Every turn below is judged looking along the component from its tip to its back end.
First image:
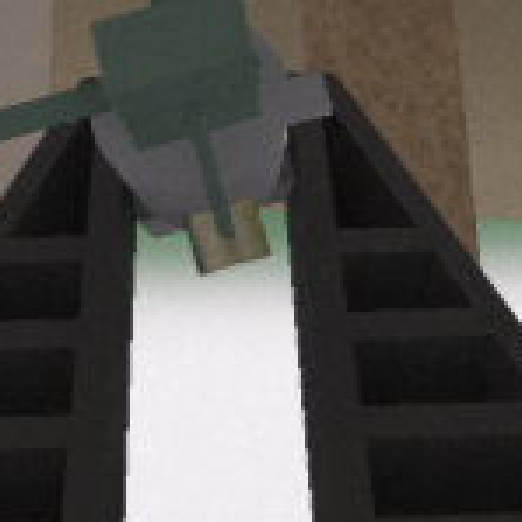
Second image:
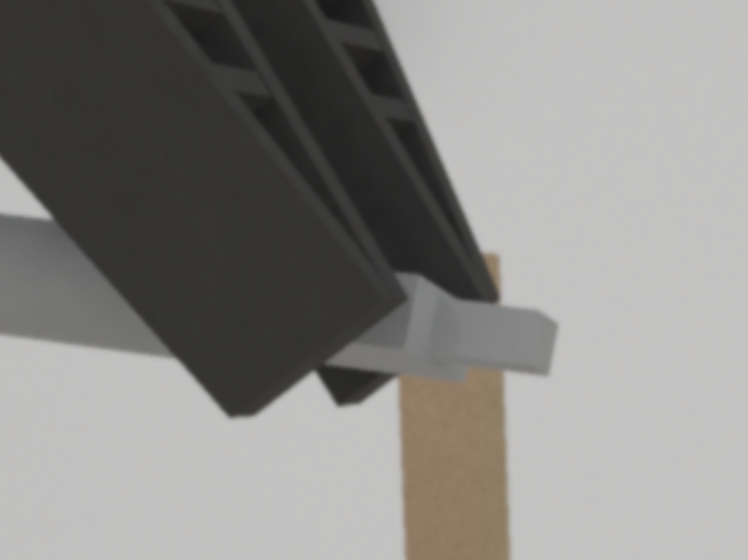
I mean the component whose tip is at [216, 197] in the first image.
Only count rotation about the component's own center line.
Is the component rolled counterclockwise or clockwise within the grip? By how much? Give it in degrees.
Clockwise, 14 degrees
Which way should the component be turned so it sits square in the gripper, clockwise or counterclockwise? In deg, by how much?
Counterclockwise, 14 degrees
